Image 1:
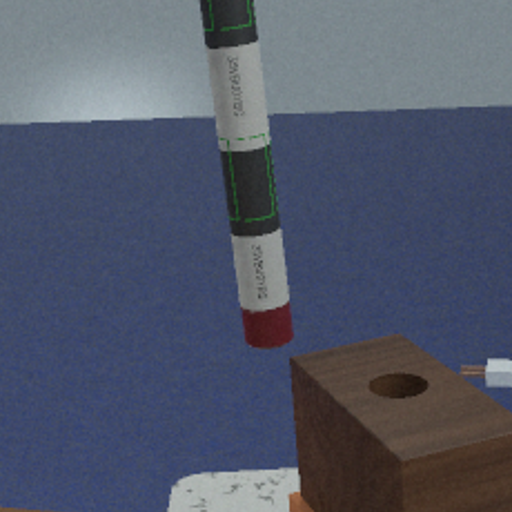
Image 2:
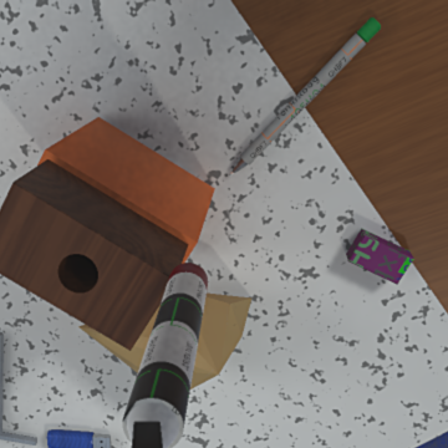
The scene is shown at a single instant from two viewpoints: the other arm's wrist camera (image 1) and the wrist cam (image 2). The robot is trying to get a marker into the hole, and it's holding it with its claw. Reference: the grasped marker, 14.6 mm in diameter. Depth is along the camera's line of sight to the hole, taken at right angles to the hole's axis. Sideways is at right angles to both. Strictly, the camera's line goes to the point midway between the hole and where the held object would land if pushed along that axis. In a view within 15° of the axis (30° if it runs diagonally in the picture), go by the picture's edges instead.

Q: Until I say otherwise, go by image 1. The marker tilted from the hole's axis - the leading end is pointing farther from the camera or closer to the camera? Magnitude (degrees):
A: 0°
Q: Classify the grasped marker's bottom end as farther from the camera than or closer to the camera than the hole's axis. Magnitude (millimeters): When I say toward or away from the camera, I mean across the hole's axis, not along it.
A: Farther, 25.8 mm
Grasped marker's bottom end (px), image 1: [269, 340]
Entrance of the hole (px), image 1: [398, 385]
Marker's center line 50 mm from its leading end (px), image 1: [249, 179]
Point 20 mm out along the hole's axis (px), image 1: [394, 317]
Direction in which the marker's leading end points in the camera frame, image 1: [0.14, 0.94, 0.31]
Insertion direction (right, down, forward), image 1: [0.10, 0.95, 0.31]
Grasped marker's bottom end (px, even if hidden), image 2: [188, 280]
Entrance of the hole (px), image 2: [78, 273]
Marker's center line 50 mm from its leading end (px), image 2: [176, 330]
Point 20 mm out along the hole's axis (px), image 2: [64, 291]
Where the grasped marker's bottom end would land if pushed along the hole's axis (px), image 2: [190, 276]
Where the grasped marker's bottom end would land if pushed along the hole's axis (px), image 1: [271, 355]
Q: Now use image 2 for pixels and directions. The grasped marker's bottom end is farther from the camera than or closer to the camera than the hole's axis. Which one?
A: Closer
